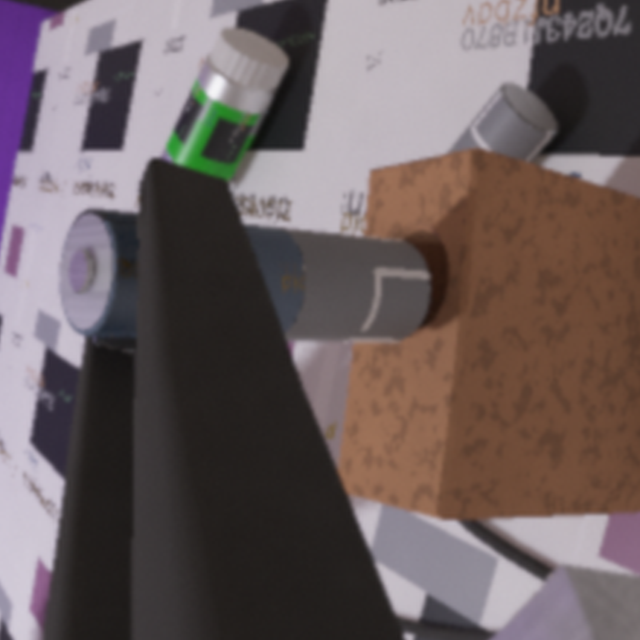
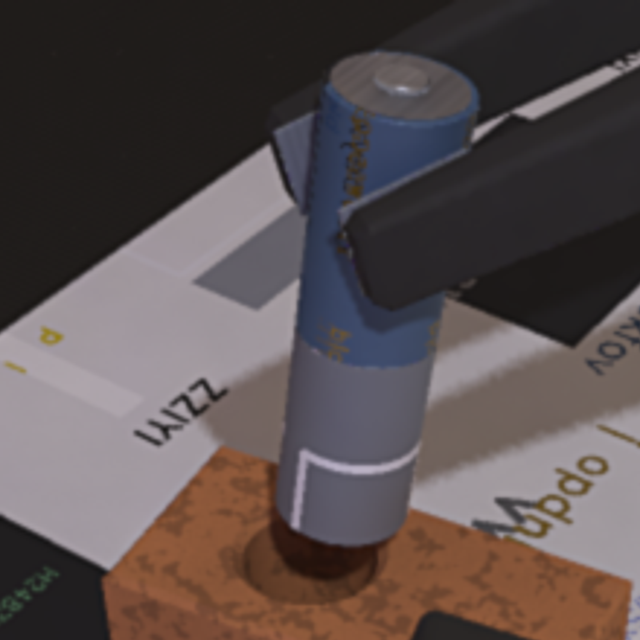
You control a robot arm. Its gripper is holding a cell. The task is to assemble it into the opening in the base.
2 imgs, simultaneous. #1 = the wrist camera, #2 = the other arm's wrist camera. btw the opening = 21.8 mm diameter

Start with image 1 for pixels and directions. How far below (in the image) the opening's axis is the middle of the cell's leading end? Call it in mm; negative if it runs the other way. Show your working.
Tip at [393, 291], opening at [410, 279]
Gap along the axis ≈ 7.6 mm
Pushed straight in, it lands at [421, 295]
Its miss has a component of 13.9 px toward the bottom of the picture
Scale that way ≈ 4.76 px/mm
Offset = 13.9 / 4.76 = 2.9 mm
So: 2.9

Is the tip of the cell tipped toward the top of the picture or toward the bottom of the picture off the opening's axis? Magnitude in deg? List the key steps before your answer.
Tip at [393, 291]
50 mm back along its center line: [188, 278]
If it were straight, that would be at [174, 254]
The difference has a component of 20.8 px toward the bottom of the picture
At about 5.69 px/mm, that's 20.8 / 5.69 = 3.7 mm
Its back end leans asin(3.7 / 50) = 4° that way, so its tip points toward the top of the picture
So: Up, 4°

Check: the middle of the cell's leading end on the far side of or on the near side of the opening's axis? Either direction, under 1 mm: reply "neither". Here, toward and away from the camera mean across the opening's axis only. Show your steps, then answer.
Image 1: tip at [393, 291], opening at [410, 279]
Image 2: tip at [341, 505], opening at [310, 551]
Let g be the gap along the axis, d the offset away from image 1's camera, and s the offset downward in image 1
s ≈ 2.9 mm
In image 1 it looks 2.9 mm out along the axis: 0.78 g + 0.63 d - 0.01 s = 2.9
In image 2 it looks 7.0 mm out along the axis: 0.74 g - 0.54 d - 0.41 s = 7.0
Solving: g = 7.6 mm, d = -4.8 mm
So: Near side

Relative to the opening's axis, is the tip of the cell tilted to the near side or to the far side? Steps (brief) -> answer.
If it were straight, the cell would be seen about 52° from end-on
It's seen about 45° from end-on
Its back end leans 52 - 45 = 7° to the near side, so its tip points to the far side
So: Far side
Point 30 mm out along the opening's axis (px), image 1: [293, 258]
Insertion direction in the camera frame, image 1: [0.92, 0.16, 0.37]
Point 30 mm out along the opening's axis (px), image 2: [303, 400]
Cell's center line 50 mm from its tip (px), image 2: [382, 220]
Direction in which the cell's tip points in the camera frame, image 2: [-0.14, 0.72, 0.68]
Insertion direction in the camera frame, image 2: [-0.01, 0.69, 0.73]
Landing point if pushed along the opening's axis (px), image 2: [342, 541]

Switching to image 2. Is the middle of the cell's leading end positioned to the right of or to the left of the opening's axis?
Right

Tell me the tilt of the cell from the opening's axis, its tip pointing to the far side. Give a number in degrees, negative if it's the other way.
-3

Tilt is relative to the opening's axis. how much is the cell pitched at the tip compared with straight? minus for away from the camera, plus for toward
+3°
